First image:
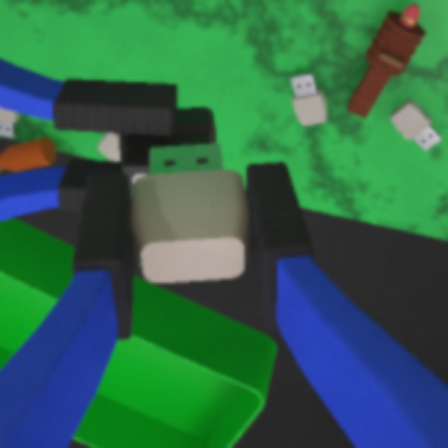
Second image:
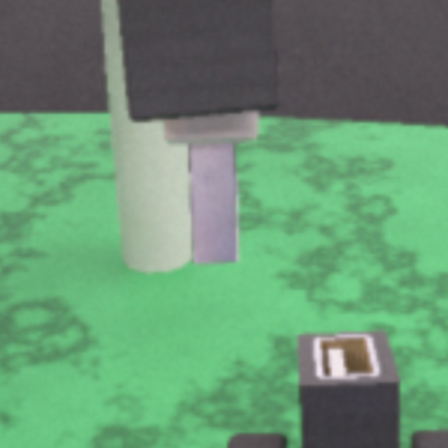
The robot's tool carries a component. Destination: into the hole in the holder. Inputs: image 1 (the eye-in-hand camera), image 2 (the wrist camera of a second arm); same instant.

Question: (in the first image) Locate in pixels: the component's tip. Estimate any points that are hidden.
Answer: (185, 156)

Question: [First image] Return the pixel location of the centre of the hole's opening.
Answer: (168, 187)

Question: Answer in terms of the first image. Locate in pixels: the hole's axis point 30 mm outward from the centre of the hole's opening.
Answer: (171, 284)

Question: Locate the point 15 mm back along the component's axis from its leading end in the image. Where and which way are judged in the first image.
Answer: (189, 205)

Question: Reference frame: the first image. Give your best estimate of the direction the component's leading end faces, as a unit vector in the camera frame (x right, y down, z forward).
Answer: [-0.03, -0.51, 0.86]

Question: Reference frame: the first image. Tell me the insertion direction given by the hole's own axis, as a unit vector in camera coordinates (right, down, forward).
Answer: [-0.02, -0.48, 0.88]

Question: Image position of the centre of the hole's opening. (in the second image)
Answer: (345, 356)

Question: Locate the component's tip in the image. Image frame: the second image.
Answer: (216, 251)

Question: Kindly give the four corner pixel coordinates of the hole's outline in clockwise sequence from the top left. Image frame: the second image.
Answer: (319, 339), (366, 337), (374, 375), (322, 377)

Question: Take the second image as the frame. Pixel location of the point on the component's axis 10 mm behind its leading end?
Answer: (213, 154)

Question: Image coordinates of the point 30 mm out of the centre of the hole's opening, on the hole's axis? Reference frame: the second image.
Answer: (336, 60)

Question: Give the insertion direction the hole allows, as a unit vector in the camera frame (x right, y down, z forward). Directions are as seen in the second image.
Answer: [0.03, 0.92, 0.38]

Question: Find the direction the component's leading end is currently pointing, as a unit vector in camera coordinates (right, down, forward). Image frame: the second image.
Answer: [0.00, 0.93, 0.38]

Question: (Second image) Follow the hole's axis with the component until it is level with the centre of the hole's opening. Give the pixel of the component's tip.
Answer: (222, 352)

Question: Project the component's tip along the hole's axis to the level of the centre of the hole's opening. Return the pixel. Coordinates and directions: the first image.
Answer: (183, 127)

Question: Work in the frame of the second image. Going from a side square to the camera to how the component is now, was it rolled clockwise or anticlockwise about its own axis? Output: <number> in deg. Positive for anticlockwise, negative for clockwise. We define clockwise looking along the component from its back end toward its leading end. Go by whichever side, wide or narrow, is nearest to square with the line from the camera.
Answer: -1

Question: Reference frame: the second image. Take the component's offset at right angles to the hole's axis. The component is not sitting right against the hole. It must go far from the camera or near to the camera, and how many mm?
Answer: Near to the camera, by 3 mm.

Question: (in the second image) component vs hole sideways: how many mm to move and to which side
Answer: 13 mm, right

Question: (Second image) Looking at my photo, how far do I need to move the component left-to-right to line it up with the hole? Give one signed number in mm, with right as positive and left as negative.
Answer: +13 mm

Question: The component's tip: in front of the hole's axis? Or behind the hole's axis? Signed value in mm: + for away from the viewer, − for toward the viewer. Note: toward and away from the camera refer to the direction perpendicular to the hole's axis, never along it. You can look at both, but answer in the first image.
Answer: -13
